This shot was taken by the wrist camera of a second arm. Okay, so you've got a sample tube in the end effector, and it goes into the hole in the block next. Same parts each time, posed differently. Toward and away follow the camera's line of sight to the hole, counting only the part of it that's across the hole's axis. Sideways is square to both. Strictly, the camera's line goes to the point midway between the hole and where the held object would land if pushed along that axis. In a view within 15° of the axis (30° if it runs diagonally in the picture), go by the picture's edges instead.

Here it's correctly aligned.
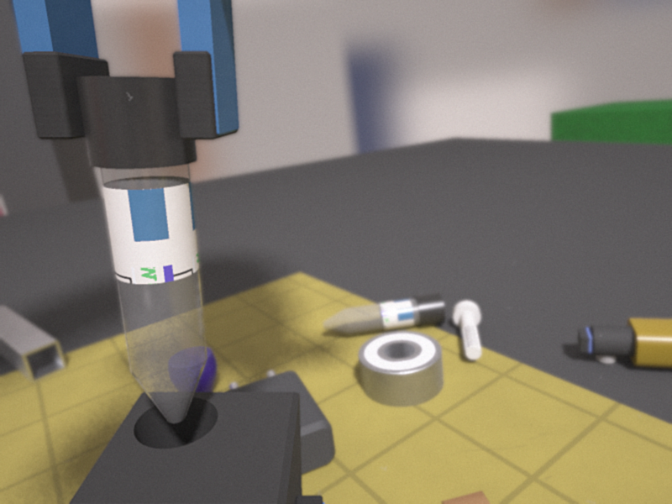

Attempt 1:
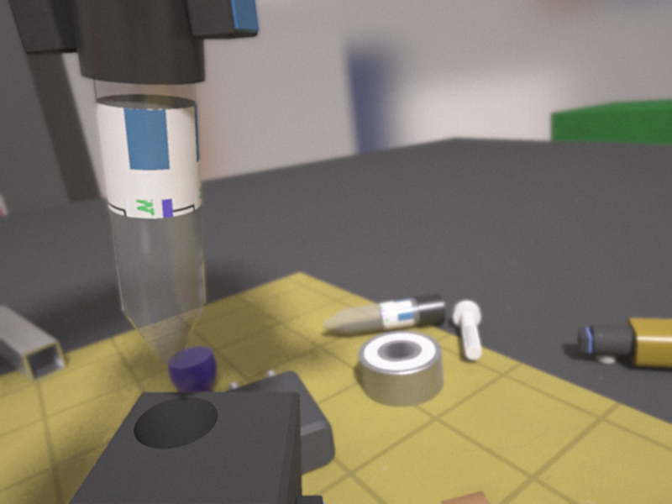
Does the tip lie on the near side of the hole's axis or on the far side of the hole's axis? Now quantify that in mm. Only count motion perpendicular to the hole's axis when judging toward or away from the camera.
near side, 1.0 mm
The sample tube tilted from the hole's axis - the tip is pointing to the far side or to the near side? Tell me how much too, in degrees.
far side, 8°
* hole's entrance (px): (176, 420)

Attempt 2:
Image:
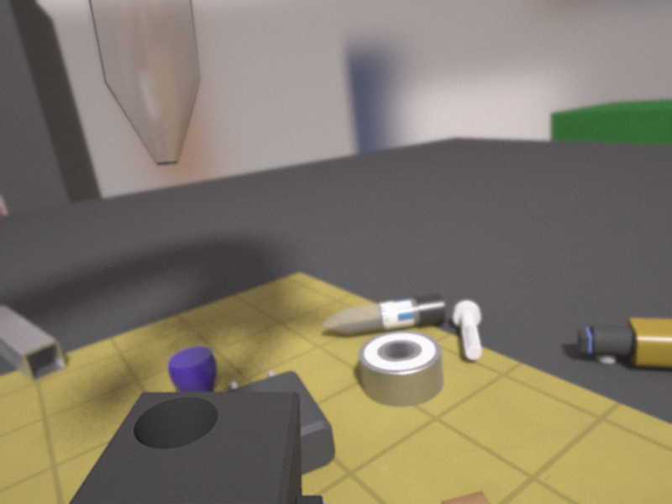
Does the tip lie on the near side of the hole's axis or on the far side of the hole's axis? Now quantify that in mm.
near side, 4.2 mm
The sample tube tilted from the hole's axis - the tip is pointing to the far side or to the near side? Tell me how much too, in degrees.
far side, 3°
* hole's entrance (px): (176, 420)

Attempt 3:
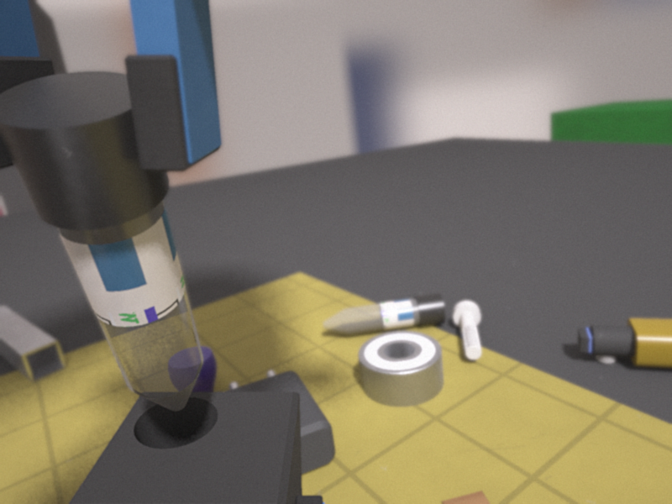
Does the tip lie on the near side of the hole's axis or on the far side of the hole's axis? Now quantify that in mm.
far side, 2.1 mm
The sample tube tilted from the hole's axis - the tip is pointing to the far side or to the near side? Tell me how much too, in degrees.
far side, 21°
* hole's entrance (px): (176, 420)

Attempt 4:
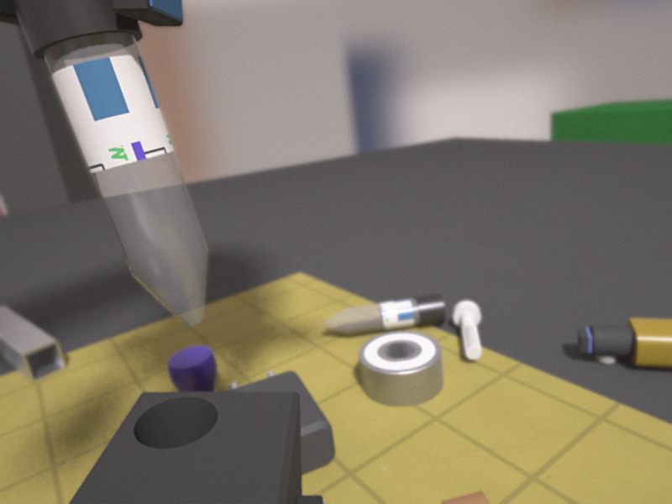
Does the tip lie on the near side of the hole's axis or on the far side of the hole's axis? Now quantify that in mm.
far side, 0.8 mm
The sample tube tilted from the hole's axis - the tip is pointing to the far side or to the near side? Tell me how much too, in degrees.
near side, 6°
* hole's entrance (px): (176, 420)

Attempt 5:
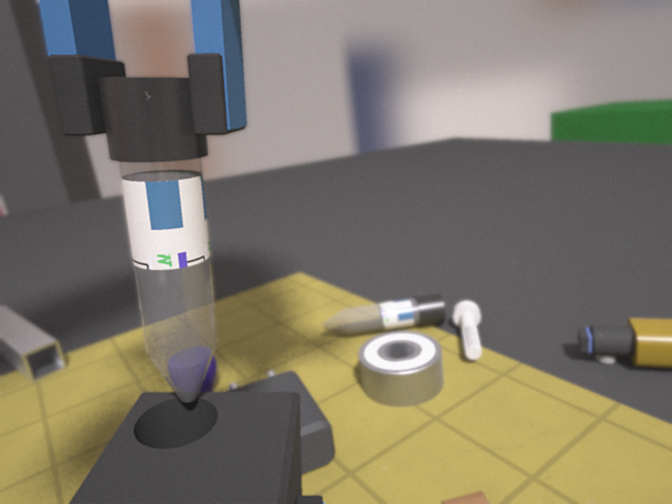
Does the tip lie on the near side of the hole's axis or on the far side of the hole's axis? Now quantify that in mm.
far side, 6.7 mm
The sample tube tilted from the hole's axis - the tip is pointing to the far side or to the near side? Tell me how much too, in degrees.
0°
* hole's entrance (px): (176, 420)

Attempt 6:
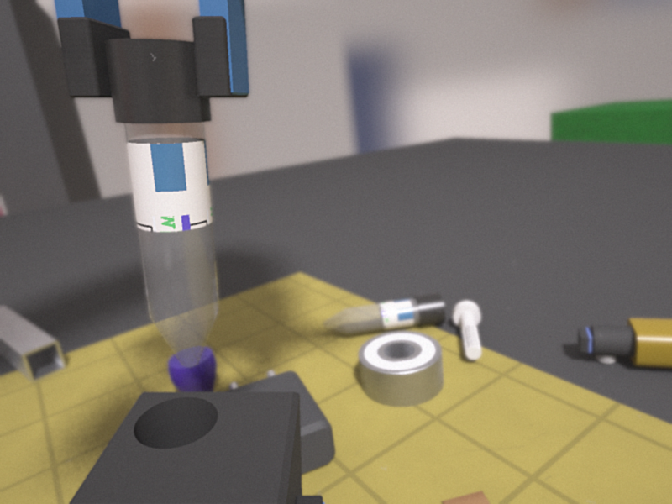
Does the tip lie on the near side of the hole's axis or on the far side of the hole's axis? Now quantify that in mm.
far side, 11.0 mm
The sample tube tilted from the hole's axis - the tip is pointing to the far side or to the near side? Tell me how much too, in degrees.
0°
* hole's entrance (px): (176, 420)
